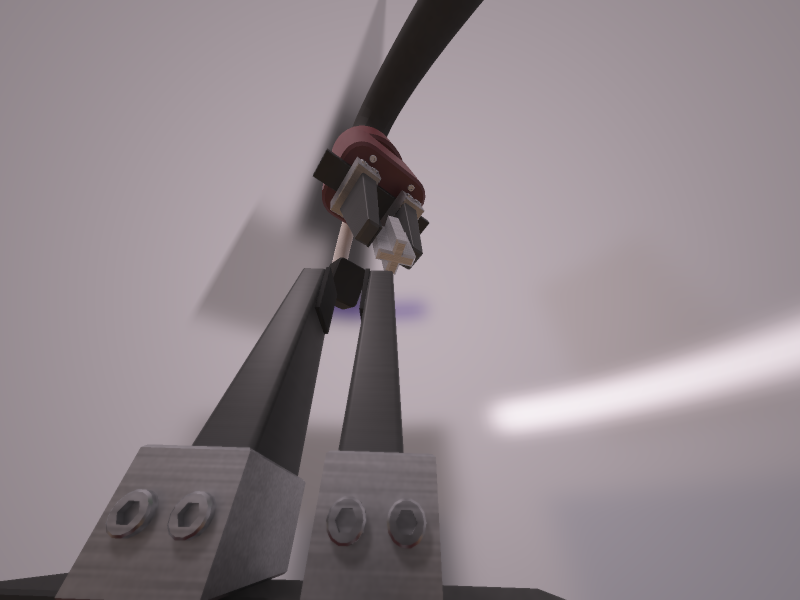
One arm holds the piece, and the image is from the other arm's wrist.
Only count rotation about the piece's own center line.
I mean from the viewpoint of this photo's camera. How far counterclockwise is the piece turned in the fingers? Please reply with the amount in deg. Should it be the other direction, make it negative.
18
